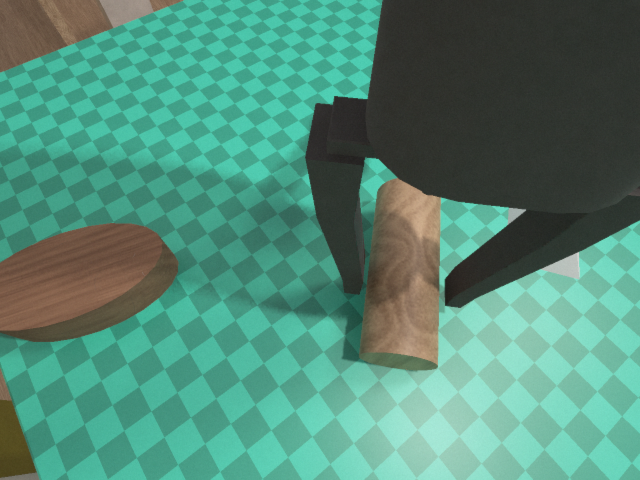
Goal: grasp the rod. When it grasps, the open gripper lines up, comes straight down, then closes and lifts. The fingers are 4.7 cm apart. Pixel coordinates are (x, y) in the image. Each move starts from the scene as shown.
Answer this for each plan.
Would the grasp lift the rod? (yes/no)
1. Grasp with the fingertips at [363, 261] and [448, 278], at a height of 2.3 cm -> yes
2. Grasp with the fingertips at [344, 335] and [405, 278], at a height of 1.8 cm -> no
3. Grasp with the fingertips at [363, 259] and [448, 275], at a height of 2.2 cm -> yes
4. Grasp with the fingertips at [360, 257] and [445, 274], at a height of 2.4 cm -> yes
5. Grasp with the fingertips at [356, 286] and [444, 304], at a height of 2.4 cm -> yes
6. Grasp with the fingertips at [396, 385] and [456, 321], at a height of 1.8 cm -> no
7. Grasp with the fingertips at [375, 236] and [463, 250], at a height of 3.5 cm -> no
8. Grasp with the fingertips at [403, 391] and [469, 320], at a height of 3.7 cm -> no
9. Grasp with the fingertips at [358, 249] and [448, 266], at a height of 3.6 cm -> no
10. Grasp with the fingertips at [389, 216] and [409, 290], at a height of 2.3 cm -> no
